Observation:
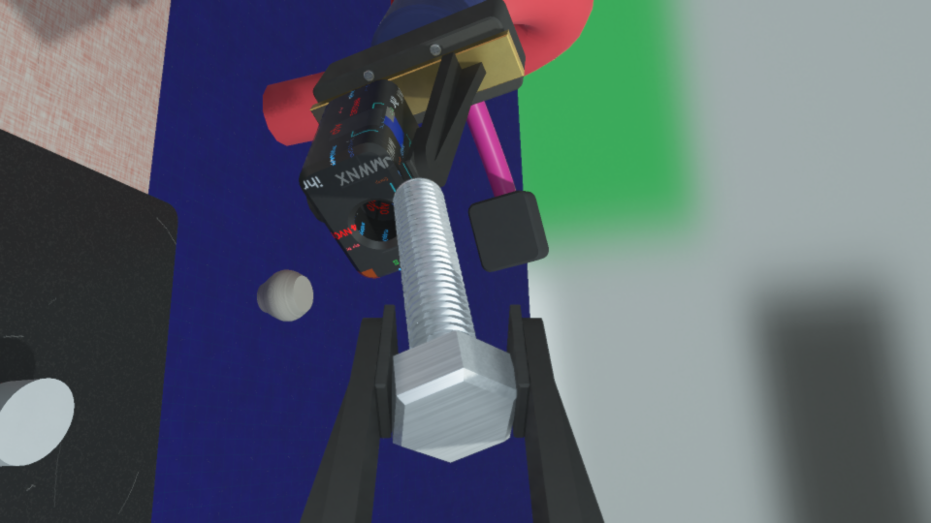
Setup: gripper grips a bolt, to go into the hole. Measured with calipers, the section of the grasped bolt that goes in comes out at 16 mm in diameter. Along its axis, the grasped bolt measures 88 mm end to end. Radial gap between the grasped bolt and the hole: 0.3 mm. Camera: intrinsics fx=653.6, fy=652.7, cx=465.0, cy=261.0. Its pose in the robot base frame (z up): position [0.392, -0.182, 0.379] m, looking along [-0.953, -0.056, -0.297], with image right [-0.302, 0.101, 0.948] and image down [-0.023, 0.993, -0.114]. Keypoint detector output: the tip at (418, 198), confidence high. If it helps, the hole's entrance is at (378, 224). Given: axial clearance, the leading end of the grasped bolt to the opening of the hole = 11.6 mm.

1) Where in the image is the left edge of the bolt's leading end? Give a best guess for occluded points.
(394, 197)
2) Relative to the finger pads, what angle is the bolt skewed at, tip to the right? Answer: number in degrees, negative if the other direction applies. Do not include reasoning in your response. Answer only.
-7
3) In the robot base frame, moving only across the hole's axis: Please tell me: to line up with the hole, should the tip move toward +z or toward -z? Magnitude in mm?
-z, 18 mm
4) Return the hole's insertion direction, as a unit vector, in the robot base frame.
[-0.75, -0.64, -0.19]
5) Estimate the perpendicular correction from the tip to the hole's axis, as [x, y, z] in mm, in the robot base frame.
[-5.3, 11.6, -18.4]
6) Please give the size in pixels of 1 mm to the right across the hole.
3.0
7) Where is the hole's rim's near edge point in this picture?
(380, 203)
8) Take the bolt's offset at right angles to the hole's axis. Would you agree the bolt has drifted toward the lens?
Yes
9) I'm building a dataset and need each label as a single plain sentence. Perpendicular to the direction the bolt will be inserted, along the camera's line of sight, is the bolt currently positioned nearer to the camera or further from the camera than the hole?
It is positioned nearer to the camera.
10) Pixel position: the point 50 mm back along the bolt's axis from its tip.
(436, 303)
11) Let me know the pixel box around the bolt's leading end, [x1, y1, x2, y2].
[394, 178, 441, 218]
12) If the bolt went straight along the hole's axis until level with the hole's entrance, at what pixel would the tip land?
(419, 180)
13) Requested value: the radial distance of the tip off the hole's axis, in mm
22 mm
